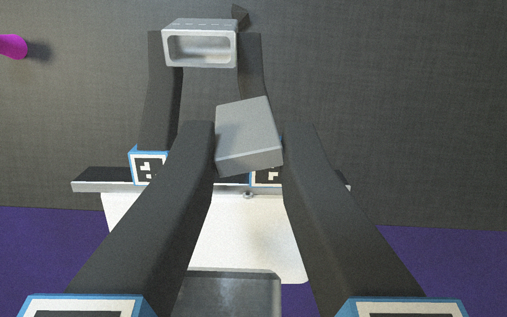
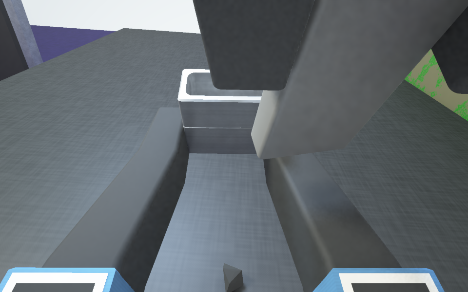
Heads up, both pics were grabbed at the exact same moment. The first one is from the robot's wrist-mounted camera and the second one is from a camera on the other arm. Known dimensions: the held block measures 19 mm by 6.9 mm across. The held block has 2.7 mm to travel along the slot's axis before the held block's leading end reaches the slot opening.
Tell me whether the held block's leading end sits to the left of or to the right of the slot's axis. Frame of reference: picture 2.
Right
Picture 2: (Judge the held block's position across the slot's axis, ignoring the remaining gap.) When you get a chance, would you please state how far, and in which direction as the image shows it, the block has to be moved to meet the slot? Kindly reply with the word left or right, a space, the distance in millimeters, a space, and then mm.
left 18.0 mm
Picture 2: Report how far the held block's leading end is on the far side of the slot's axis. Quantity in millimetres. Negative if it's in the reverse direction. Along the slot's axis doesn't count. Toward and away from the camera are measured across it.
-16.8
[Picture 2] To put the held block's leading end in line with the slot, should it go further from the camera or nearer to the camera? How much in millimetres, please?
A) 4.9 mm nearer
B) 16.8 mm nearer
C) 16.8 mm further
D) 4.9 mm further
C
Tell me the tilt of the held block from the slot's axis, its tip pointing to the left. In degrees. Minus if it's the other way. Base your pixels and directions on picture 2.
5
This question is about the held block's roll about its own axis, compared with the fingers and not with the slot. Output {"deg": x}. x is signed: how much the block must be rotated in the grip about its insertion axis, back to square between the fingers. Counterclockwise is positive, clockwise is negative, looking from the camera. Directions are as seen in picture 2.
{"deg": -12}
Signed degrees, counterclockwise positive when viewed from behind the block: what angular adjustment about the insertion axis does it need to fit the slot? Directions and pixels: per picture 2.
-12
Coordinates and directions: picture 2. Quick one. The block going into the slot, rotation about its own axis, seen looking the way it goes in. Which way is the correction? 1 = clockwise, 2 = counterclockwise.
1
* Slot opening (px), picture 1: [199, 49]
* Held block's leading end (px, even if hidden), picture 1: [242, 108]
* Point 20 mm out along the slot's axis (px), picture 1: [188, 67]
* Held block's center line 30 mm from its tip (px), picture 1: [248, 155]
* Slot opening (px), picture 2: [227, 84]
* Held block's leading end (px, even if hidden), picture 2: [297, 141]
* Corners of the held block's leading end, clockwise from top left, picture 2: [252, 134], [330, 125], [342, 147], [260, 158]
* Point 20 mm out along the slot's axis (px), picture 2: [228, 4]
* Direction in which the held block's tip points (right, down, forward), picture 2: [-0.10, 0.56, 0.82]
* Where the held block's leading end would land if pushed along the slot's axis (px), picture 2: [294, 148]
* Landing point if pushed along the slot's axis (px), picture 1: [243, 105]
